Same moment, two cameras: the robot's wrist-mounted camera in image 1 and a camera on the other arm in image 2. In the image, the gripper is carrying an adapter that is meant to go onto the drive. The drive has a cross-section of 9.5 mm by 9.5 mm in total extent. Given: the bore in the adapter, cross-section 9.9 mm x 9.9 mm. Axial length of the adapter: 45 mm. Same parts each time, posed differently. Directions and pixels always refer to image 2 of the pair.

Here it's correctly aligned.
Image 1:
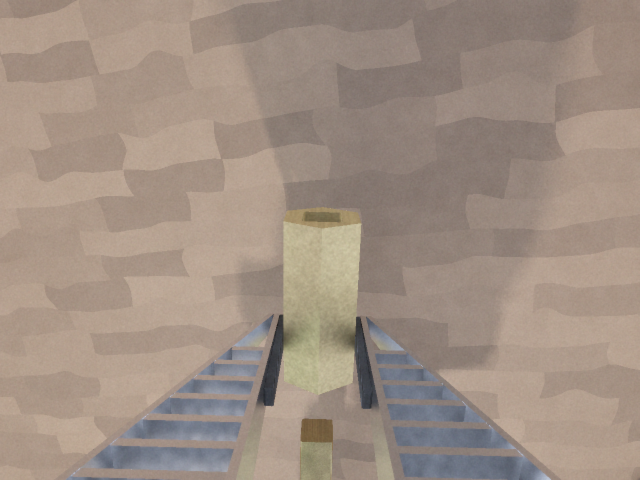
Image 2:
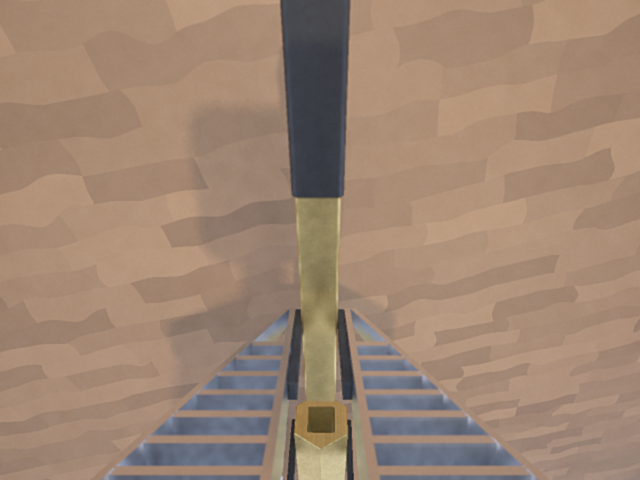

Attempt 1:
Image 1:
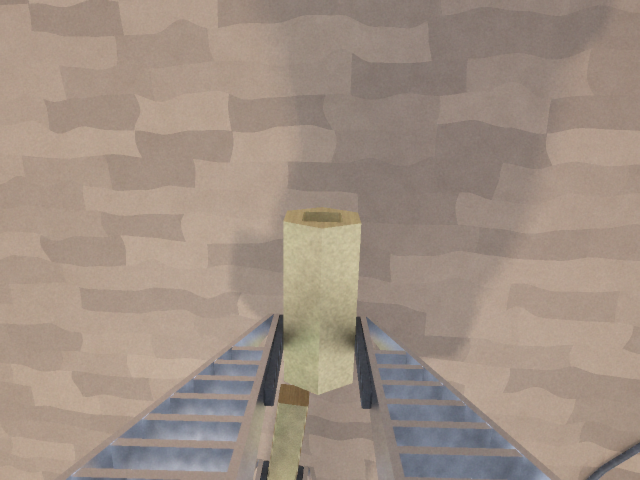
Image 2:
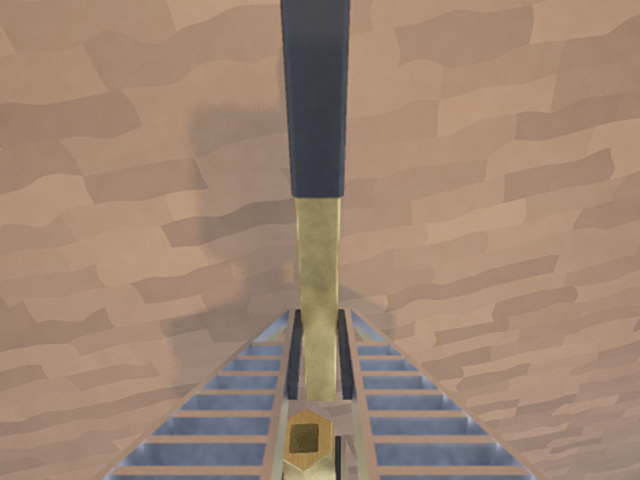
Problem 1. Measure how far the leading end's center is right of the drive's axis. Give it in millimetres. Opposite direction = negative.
-6.2
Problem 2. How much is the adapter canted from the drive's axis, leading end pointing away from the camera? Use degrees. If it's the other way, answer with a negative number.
1.0
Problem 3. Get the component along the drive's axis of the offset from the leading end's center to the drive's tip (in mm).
15.9 mm

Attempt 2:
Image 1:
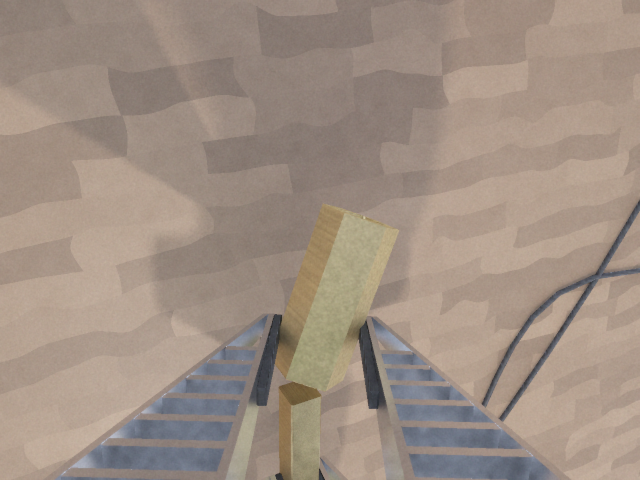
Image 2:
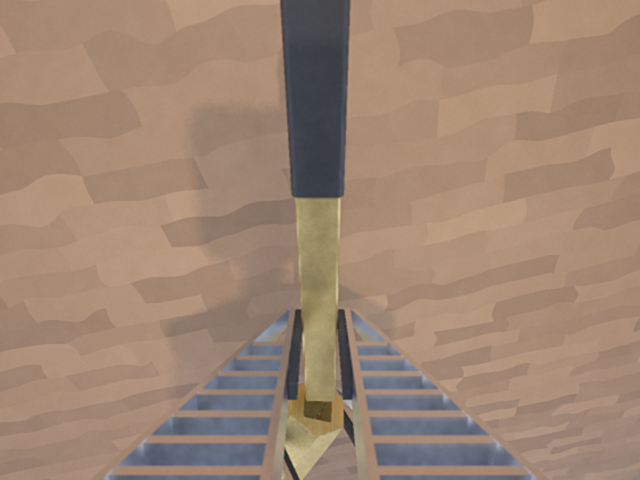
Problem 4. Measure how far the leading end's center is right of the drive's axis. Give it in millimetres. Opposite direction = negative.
-1.0
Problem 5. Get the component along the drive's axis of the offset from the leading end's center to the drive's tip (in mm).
8.0 mm
